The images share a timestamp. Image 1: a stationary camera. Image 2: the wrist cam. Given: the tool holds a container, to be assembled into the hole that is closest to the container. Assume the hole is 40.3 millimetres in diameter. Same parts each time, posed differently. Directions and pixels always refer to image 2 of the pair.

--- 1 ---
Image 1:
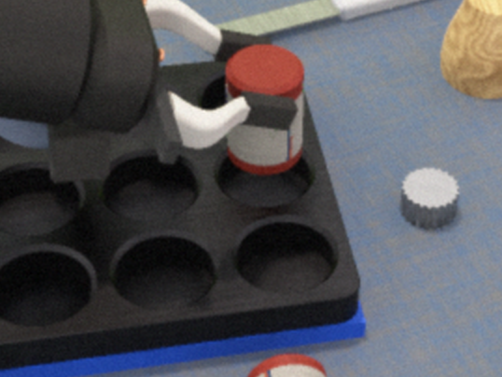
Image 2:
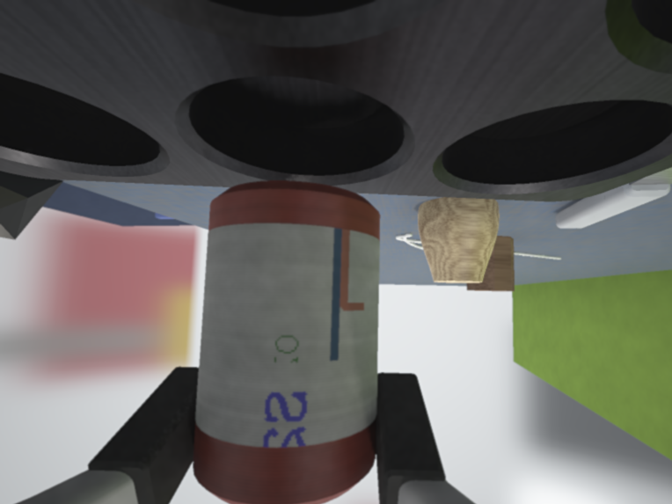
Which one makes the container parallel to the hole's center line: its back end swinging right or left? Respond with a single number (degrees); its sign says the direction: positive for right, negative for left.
0

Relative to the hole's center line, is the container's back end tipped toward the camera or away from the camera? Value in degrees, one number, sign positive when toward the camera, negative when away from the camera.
0

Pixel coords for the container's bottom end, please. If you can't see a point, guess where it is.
(298, 204)

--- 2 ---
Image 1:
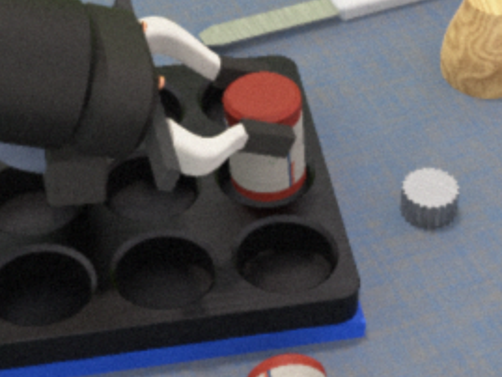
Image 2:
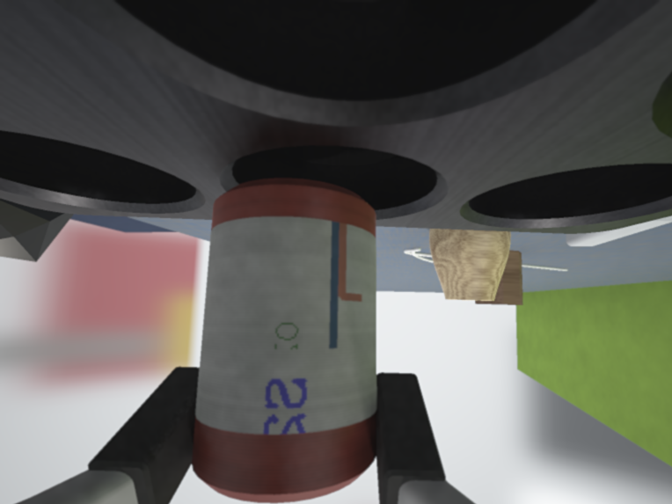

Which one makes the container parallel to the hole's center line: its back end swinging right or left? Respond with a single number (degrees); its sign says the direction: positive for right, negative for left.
-1

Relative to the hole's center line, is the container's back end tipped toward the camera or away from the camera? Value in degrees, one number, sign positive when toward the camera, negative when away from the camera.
+4

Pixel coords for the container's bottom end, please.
(297, 206)

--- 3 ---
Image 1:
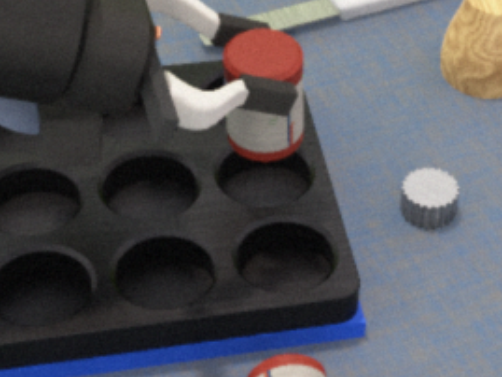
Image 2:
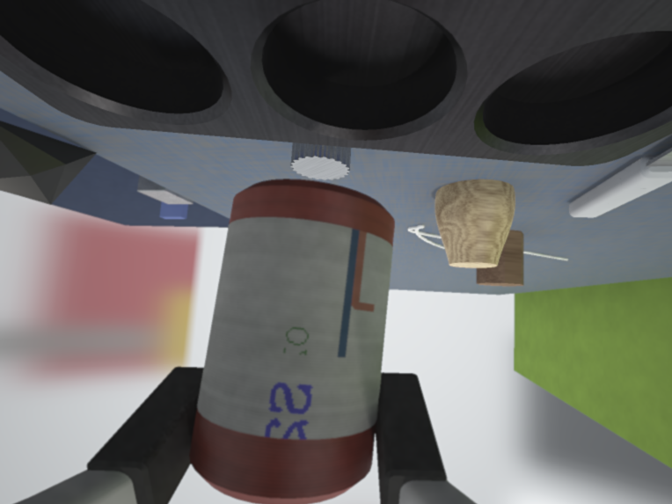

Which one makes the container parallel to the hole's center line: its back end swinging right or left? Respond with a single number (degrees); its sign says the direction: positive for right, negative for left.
+3

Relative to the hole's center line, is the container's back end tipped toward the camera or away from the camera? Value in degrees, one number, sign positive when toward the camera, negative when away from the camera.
+2

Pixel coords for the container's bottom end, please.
(317, 207)
